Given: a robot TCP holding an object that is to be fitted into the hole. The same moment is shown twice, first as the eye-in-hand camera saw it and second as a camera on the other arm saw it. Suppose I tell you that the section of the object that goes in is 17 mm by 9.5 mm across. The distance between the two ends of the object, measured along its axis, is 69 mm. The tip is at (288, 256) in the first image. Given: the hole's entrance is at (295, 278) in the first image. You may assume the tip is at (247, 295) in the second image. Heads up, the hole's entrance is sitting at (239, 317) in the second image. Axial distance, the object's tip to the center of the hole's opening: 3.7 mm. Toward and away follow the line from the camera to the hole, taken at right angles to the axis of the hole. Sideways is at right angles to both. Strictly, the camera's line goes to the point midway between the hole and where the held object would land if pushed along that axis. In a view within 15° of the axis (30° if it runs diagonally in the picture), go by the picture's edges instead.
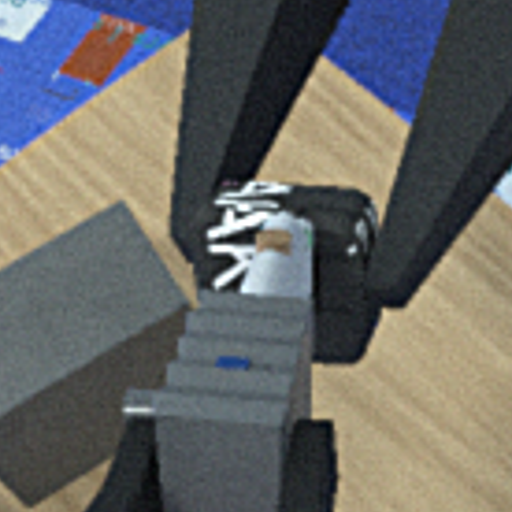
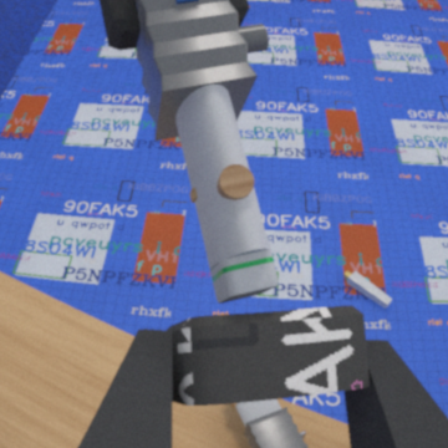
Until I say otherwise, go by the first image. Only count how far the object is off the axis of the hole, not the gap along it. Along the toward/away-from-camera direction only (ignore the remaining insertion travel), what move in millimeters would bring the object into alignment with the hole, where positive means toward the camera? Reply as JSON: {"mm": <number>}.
{"mm": -6}

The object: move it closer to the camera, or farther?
Farther

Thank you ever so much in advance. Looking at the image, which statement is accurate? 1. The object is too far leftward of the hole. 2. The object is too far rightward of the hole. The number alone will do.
1

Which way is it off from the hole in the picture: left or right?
Left

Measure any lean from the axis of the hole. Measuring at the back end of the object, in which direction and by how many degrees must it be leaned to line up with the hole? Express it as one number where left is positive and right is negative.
+8°

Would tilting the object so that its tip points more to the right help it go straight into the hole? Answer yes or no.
yes

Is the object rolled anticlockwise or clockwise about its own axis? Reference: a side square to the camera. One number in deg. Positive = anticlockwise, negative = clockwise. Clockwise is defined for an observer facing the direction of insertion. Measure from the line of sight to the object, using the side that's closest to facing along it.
14
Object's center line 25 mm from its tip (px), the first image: (267, 323)
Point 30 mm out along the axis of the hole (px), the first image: (246, 360)
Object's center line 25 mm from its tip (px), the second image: (217, 170)
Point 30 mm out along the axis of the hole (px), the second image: (228, 173)
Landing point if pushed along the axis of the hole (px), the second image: (248, 314)
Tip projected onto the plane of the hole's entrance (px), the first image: (293, 247)

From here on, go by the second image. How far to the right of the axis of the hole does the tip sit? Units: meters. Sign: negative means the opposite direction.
0.002

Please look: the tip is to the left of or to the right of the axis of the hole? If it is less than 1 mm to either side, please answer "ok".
Right

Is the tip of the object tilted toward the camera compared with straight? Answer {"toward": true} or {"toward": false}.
{"toward": false}

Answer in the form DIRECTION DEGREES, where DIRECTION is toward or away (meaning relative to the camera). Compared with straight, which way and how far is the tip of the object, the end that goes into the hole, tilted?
away 3
